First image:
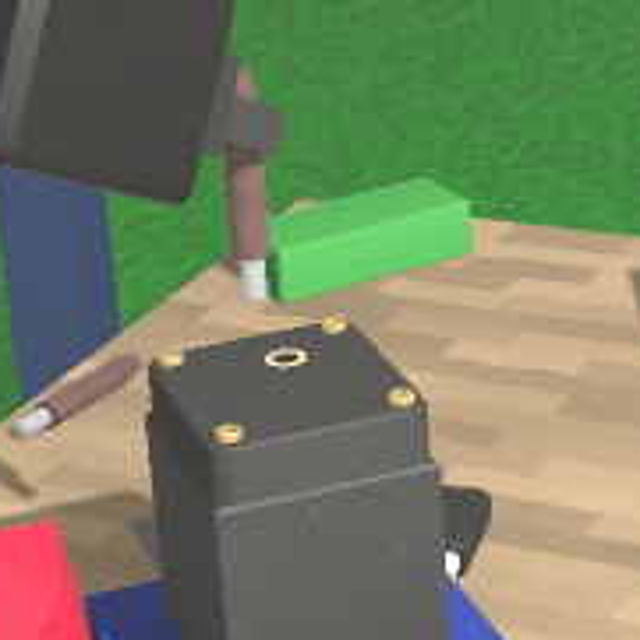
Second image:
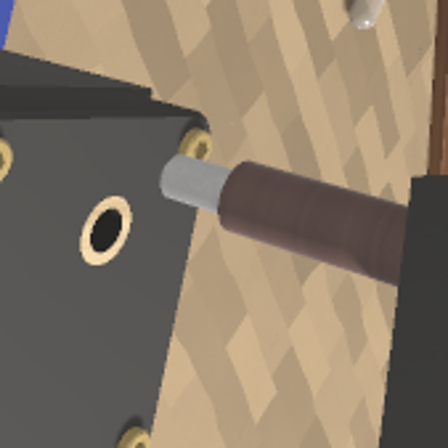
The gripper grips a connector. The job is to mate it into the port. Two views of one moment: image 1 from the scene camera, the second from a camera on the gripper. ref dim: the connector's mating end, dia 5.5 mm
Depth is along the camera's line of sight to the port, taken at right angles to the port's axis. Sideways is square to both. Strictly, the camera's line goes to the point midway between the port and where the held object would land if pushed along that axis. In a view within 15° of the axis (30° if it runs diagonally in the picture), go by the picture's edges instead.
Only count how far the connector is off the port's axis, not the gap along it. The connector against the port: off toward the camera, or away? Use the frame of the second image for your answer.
toward the camera
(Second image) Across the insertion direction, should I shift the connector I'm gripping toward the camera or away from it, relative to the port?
I should shift it away from the camera.
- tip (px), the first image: (255,299)
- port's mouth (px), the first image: (285,358)
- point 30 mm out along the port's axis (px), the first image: (275,230)
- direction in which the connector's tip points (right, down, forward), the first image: [0.10, 0.87, 0.49]
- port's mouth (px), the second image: (106,230)
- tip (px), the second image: (170,174)
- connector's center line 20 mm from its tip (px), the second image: (301,214)
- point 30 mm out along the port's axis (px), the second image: (292,296)
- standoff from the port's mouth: 10.7 mm
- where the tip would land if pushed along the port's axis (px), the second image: (107,155)
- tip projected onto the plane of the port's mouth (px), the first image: (258,344)
